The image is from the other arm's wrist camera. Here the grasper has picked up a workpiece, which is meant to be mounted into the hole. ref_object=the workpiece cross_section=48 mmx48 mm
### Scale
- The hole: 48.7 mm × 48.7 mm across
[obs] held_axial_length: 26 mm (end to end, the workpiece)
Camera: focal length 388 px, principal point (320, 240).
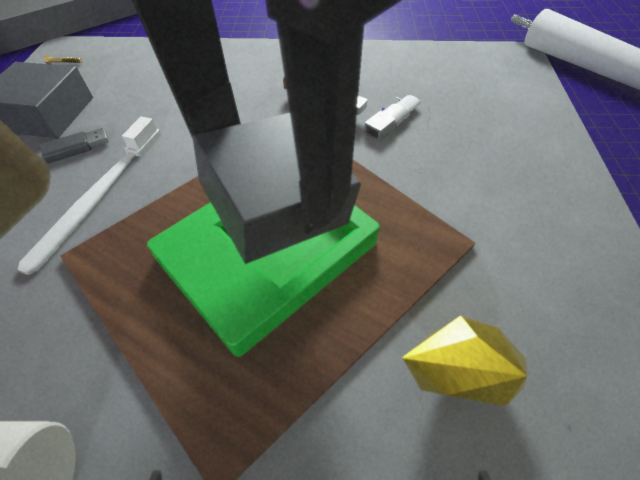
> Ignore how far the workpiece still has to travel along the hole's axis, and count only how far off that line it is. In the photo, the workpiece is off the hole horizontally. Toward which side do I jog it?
The right side
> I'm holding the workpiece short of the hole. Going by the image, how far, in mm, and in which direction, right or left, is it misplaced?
4.3 mm, left
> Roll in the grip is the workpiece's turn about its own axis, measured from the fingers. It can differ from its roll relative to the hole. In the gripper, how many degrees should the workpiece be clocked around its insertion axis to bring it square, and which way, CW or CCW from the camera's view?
17.5° CCW
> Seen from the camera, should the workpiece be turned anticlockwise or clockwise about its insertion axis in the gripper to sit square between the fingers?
Anticlockwise
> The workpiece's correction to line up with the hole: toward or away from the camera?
Away
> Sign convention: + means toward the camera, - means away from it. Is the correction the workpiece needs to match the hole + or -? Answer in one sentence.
The correction is -.
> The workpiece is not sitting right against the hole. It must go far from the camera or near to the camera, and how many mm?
Far from the camera, by 8.5 mm.
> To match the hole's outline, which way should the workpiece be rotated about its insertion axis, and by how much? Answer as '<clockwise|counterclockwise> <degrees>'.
counterclockwise 12.2
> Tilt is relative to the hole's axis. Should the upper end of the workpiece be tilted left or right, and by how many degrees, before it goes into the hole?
Left, 9.0 degrees
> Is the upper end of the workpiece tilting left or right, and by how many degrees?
Right, 9.0 degrees
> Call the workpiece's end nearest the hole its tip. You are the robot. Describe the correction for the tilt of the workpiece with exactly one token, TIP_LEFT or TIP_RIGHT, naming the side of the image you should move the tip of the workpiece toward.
TIP_RIGHT
